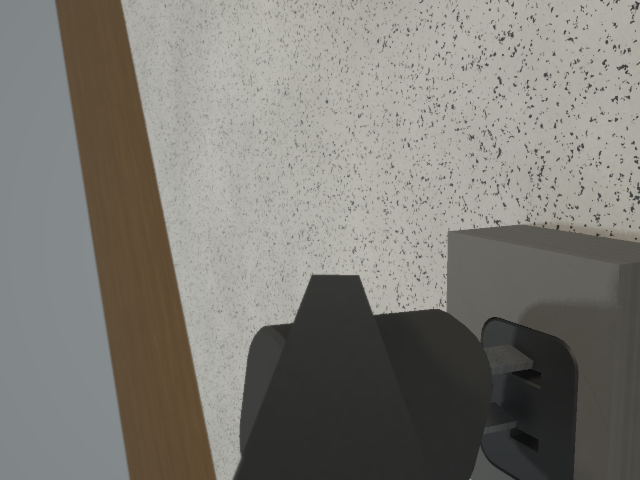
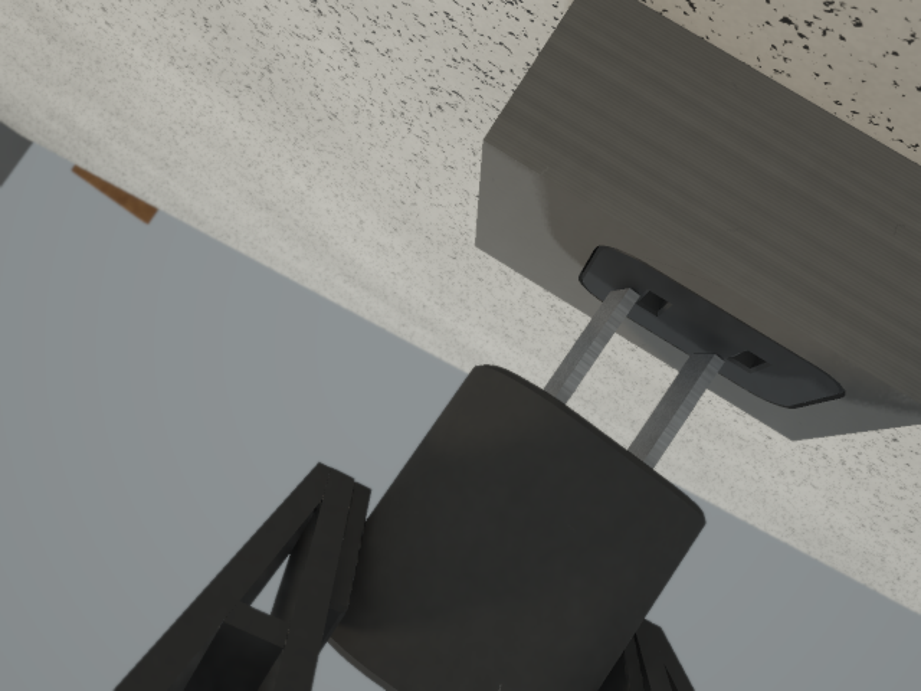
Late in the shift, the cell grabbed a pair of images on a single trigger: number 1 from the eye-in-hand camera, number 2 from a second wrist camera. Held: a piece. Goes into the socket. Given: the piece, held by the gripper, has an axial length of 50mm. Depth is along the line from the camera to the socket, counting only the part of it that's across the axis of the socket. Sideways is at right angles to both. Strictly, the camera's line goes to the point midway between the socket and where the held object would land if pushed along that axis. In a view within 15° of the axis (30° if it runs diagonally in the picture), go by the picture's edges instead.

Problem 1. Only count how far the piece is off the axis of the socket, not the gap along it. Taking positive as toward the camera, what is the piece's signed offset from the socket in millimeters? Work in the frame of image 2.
-1.7 mm
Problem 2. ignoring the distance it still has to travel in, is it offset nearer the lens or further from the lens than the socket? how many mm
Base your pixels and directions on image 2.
further from the lens, 1.7 mm
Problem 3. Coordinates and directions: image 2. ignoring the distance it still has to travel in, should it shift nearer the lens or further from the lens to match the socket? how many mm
nearer the lens, 1.7 mm
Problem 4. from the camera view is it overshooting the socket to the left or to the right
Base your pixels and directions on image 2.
to the left
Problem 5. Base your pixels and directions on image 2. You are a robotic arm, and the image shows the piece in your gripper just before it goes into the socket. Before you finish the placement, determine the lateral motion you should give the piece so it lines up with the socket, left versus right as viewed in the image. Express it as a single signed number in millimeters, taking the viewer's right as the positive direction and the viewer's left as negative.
+3.7 mm
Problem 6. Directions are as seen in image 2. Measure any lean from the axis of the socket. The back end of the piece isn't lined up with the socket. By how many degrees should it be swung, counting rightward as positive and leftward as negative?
+2.7°
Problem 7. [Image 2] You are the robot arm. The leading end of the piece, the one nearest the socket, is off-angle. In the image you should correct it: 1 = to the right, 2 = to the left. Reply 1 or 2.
2
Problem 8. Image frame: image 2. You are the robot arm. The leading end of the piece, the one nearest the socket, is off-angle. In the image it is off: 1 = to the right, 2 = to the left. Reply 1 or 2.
1
